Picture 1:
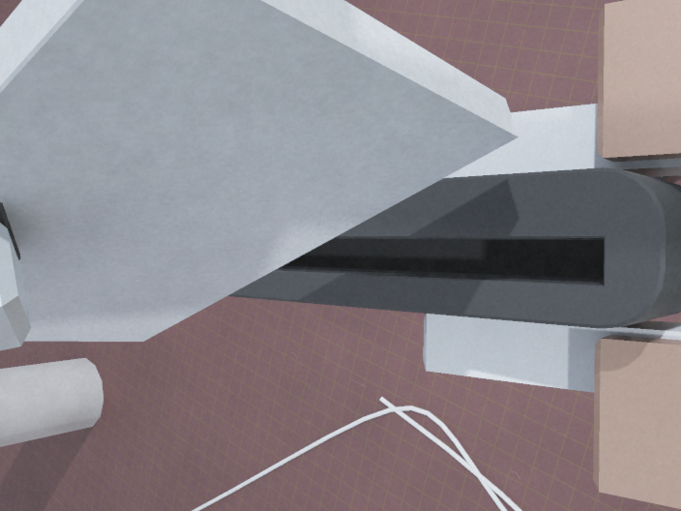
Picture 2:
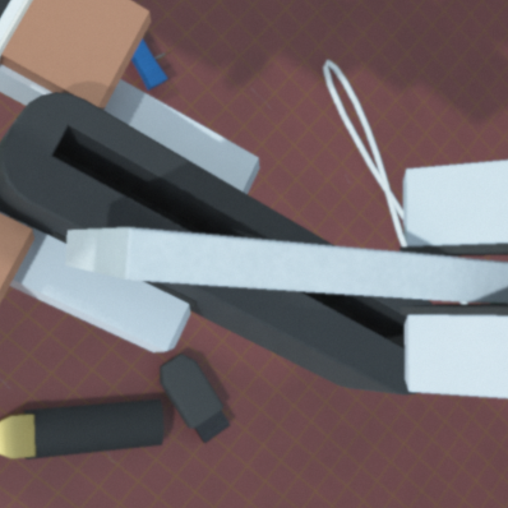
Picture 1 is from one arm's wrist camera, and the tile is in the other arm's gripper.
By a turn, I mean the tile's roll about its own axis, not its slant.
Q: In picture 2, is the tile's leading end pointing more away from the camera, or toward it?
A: Away
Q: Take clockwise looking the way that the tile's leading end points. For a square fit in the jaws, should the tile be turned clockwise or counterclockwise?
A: Counterclockwise
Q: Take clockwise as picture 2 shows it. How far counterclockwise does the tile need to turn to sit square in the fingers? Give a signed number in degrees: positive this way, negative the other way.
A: 4
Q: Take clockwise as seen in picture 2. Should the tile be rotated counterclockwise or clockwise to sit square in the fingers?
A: Counterclockwise
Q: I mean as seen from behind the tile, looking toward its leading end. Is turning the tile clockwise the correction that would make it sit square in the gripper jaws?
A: No
